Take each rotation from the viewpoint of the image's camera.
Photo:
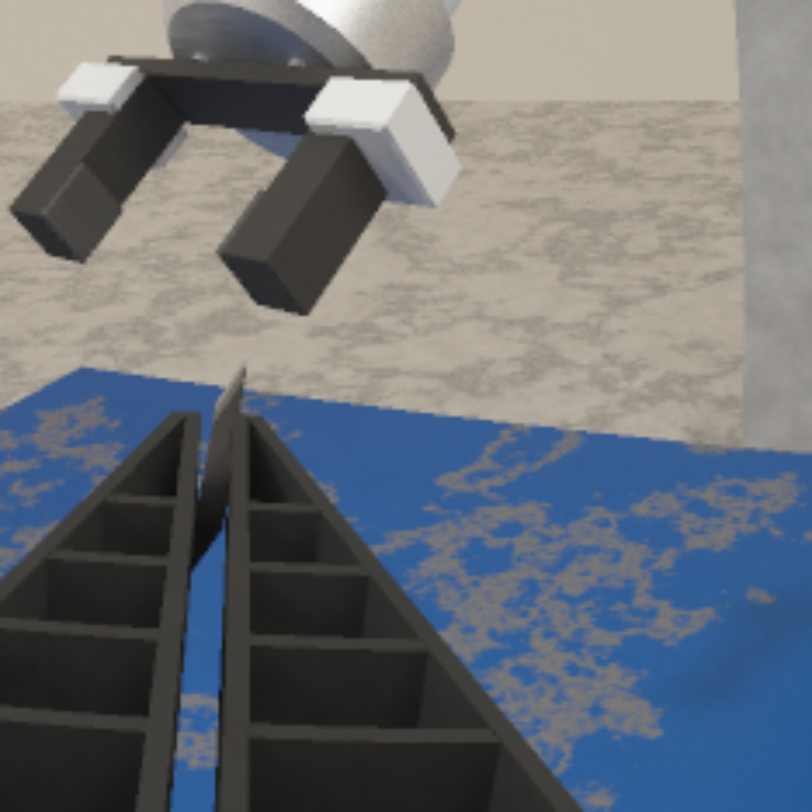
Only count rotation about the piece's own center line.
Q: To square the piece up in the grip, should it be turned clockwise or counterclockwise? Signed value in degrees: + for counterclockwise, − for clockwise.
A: 29
